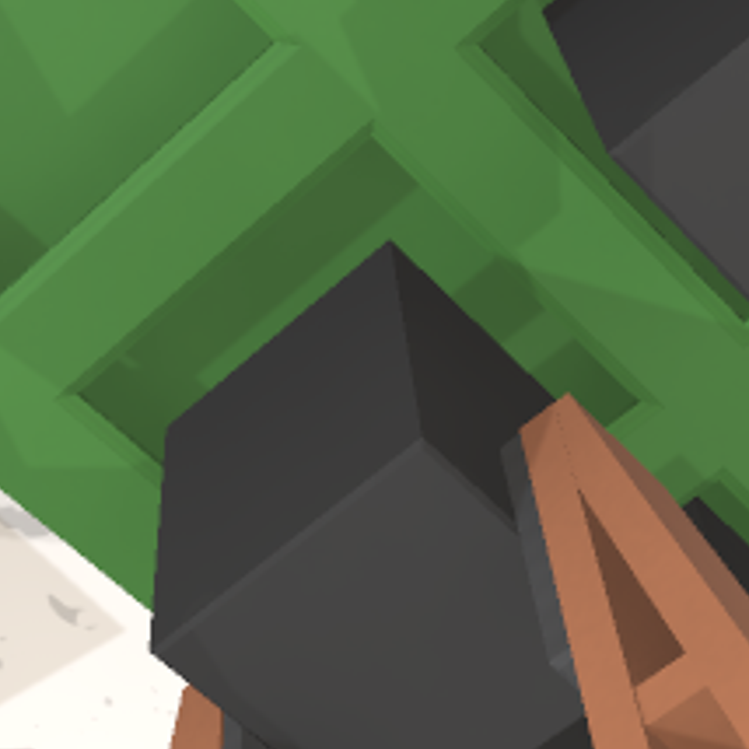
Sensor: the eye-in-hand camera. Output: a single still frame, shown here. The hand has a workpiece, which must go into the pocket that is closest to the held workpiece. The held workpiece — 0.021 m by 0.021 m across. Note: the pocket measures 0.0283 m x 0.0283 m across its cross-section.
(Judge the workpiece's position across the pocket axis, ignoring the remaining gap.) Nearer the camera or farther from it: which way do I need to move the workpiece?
Nearer the camera.

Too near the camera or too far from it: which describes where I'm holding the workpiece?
Too far from it.

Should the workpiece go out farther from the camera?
No

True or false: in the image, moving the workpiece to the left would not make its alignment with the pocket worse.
True

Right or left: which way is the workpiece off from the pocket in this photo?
It's off to the right.

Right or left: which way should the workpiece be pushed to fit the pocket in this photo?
It should be pushed to the left.
